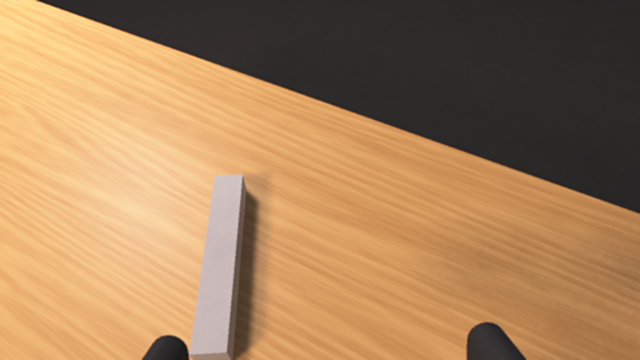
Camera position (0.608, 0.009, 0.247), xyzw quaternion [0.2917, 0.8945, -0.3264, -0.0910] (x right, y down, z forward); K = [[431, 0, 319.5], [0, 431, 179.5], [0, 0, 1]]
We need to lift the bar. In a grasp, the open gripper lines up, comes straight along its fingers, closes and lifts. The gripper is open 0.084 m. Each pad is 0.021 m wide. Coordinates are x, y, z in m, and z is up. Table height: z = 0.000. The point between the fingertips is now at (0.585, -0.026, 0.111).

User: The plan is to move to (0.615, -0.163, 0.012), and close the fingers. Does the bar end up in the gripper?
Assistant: No.

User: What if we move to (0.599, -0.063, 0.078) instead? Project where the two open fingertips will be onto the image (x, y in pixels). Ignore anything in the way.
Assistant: (139, 331) and (350, 323)

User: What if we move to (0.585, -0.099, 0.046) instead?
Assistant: (163, 283) and (327, 276)

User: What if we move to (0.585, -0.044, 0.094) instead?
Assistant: (181, 337) and (415, 327)

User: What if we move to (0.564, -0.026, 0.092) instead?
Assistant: (257, 346) and (493, 336)

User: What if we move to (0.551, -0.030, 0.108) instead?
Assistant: (277, 297) and (522, 287)
